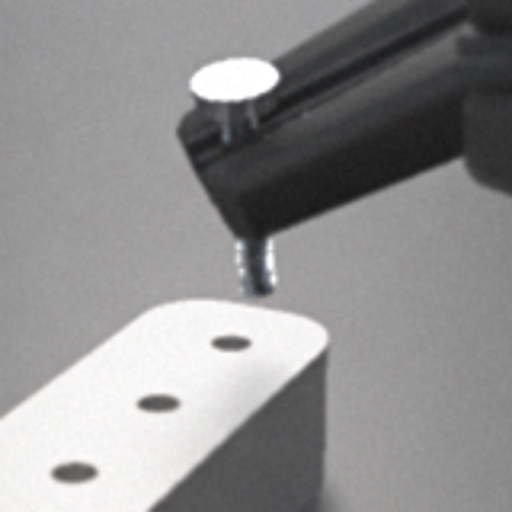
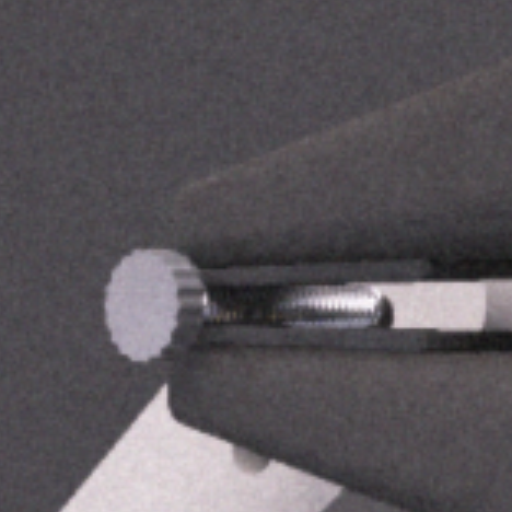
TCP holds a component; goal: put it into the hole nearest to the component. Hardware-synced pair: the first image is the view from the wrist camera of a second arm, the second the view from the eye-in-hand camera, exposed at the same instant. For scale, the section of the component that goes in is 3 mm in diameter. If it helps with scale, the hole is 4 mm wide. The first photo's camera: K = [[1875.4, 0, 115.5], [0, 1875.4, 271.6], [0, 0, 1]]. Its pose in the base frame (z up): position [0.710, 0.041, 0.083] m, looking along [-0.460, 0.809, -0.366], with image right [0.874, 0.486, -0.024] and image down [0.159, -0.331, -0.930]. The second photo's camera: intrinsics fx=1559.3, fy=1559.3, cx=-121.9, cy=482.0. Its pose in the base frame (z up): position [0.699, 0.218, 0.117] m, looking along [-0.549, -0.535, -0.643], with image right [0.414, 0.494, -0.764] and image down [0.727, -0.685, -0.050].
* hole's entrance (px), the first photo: [231, 343]
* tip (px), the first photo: [258, 291]
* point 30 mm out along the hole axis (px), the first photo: [230, 21]
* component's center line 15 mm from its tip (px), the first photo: [241, 143]
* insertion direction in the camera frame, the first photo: [0.02, 0.93, 0.37]
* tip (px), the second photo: [367, 305]
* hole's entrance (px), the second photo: [370, 318]
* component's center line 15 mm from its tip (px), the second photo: [211, 305]
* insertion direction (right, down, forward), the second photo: [0.76, 0.05, 0.64]
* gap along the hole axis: 4.7 mm
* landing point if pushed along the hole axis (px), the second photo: [403, 313]
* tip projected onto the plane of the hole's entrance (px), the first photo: [258, 338]
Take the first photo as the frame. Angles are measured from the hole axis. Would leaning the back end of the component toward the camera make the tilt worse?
Yes
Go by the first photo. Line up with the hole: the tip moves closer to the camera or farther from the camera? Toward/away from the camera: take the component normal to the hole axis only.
closer
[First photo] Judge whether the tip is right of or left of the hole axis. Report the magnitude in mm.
2.5 mm right
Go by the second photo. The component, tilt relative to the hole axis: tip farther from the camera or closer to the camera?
closer
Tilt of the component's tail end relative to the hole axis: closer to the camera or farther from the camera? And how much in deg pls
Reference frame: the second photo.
7 degrees farther
